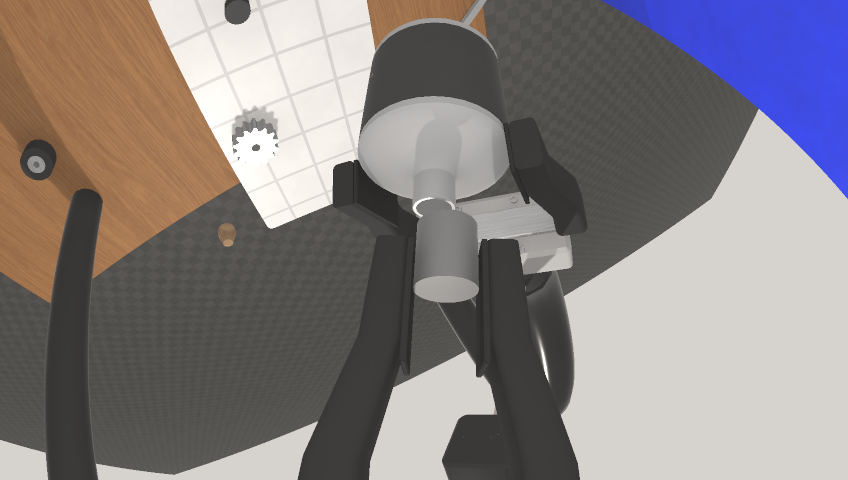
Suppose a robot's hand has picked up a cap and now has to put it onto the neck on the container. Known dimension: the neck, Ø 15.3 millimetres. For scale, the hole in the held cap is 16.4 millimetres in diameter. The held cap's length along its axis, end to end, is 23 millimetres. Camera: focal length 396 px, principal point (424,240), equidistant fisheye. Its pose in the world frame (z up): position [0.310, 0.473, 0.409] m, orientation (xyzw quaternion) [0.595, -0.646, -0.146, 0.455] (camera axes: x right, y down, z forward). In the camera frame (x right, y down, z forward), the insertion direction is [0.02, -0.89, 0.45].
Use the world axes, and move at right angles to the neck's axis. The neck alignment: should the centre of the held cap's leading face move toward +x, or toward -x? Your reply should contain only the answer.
-x

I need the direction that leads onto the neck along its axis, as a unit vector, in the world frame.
[0.23, -0.40, -0.89]

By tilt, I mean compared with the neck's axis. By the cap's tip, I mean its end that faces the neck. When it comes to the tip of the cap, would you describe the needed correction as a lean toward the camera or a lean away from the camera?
Toward

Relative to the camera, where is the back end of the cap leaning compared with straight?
Toward the camera

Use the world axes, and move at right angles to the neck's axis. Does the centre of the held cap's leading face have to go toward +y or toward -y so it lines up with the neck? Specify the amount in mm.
+y, 2.8 mm

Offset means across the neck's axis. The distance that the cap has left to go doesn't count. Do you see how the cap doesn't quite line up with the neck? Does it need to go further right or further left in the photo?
It needs to go further left.

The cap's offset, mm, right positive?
4.5 mm

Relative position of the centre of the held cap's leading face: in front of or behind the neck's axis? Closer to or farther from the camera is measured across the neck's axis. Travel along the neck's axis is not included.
in front

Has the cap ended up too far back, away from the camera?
No

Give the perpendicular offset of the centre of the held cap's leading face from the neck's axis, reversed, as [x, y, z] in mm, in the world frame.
[-5.4, 2.8, -2.7]

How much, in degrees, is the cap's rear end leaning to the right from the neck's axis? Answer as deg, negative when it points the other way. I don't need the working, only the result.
-1

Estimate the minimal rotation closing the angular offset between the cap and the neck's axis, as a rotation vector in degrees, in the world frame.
[2, -4, 2]

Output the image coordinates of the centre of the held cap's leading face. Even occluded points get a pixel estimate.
(447,226)

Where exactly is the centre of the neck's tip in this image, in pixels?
(434,208)

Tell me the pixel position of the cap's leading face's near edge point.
(447,208)

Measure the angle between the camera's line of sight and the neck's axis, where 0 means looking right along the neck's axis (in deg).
59°

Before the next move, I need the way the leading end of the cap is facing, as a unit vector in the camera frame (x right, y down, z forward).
[0.05, -0.86, 0.52]

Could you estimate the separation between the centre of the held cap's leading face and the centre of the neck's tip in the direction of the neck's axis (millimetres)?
9.7 mm

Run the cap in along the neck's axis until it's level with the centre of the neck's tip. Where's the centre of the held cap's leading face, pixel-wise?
(447,201)
